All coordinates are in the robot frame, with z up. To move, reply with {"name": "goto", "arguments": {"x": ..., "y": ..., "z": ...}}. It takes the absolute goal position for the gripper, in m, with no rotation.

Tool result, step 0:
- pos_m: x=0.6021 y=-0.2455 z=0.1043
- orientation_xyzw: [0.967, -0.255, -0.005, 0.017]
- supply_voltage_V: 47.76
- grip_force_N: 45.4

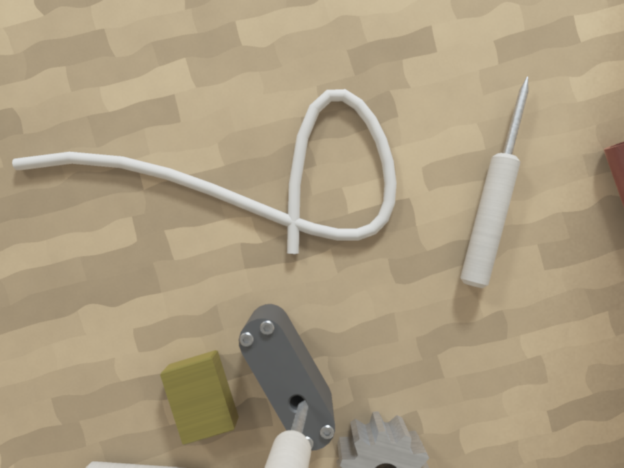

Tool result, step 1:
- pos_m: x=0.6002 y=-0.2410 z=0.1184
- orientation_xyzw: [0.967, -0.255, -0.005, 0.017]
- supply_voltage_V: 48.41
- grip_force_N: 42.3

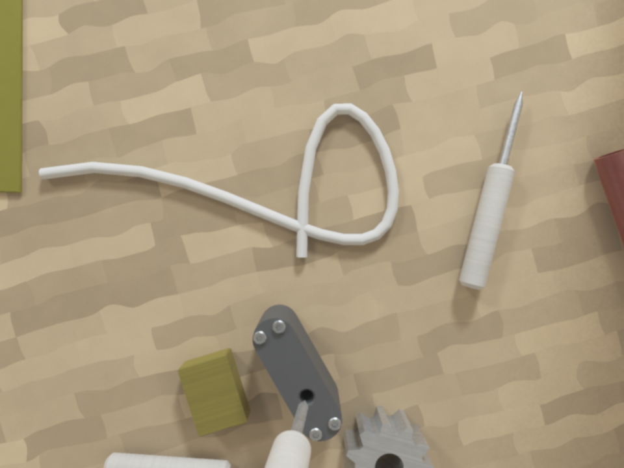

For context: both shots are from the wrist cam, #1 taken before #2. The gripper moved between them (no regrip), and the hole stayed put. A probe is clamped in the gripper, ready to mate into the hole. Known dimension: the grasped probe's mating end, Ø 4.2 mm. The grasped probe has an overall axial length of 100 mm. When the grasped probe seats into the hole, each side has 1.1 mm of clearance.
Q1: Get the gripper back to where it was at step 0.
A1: {"name": "goto", "arguments": {"x": 0.6021, "y": -0.2455, "z": 0.1043}}
